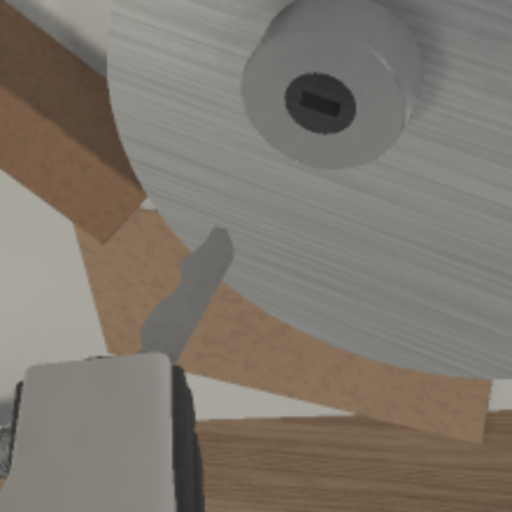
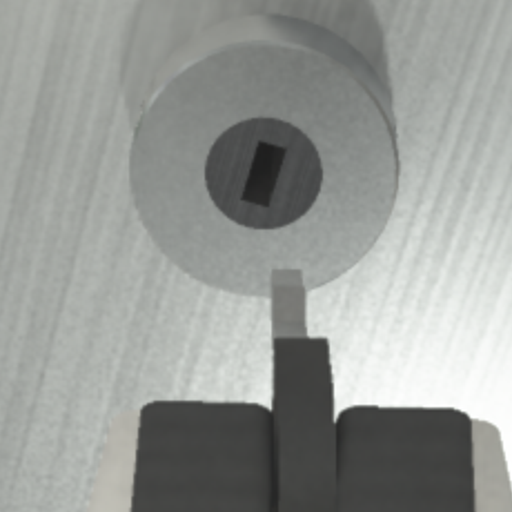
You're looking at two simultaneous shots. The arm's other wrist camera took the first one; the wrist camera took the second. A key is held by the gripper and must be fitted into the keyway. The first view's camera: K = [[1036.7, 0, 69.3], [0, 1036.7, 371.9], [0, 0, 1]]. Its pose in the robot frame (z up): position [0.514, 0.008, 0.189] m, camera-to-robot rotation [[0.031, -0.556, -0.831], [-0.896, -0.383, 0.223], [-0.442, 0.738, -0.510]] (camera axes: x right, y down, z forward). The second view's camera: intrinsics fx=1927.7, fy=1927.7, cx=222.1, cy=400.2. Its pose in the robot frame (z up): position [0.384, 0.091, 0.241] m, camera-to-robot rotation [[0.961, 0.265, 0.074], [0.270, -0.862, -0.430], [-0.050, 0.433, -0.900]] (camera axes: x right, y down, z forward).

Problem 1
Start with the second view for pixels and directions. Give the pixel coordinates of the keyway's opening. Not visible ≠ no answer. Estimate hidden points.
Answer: (263, 174)
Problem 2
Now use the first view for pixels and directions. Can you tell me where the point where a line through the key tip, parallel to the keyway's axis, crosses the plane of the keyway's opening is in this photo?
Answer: (301, 87)
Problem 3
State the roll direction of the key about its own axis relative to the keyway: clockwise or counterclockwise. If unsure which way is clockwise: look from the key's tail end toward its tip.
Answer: Counterclockwise
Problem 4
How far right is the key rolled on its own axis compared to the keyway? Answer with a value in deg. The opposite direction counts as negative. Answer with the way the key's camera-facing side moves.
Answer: -15
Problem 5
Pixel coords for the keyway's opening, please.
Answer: (320, 104)
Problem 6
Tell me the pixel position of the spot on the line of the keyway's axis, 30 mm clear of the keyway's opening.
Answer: (257, 223)
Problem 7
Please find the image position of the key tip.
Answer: (220, 234)
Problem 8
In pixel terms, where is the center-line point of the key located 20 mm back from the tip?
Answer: (167, 326)
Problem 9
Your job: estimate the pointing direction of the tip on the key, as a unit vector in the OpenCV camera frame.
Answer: [0.45, -0.71, 0.55]
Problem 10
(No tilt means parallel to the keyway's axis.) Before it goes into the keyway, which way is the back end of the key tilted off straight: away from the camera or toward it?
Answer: The back end is tilted 3° toward the camera.
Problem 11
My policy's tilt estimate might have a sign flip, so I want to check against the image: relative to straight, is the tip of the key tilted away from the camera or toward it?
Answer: The tip is tilted away from the camera.
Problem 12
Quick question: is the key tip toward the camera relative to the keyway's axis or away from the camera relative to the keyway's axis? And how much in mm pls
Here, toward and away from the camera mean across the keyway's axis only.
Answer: Toward, 1.4 mm
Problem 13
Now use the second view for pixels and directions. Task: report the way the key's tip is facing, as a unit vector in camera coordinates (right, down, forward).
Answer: [0.00, -0.44, 0.90]
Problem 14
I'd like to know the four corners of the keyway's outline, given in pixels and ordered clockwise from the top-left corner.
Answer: (258, 140), (286, 148), (268, 207), (240, 199)
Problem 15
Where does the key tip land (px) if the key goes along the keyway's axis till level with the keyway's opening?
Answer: (293, 146)
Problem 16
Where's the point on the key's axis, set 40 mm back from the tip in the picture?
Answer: (301, 505)
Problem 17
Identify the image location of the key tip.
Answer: (286, 279)
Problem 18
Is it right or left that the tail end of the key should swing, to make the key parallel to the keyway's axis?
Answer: Left
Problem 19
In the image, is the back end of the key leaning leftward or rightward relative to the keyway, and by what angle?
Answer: Rightward, 3°
